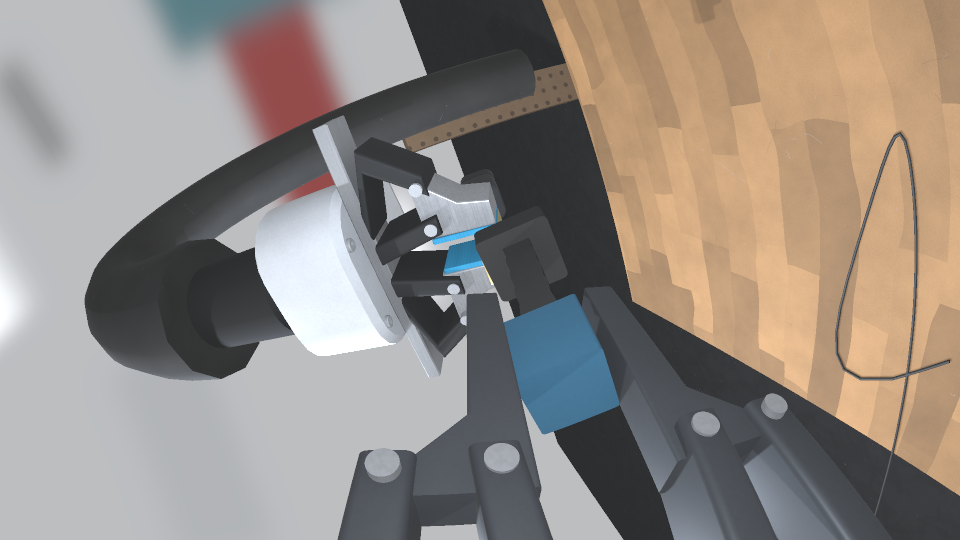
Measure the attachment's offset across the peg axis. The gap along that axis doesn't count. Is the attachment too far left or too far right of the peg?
right
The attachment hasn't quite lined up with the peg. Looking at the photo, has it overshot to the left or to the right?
It has overshot to the right.
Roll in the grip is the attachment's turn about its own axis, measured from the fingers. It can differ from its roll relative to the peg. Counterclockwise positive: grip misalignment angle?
+23.9°
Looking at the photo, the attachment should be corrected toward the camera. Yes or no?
No
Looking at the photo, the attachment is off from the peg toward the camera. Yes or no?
Yes
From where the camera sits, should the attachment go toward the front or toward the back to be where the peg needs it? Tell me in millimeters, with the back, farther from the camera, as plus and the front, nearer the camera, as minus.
+5.6 mm
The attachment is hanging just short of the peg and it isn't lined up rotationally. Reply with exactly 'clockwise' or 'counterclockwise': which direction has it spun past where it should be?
counterclockwise
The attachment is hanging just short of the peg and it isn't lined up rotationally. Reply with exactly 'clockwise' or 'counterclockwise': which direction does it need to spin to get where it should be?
clockwise
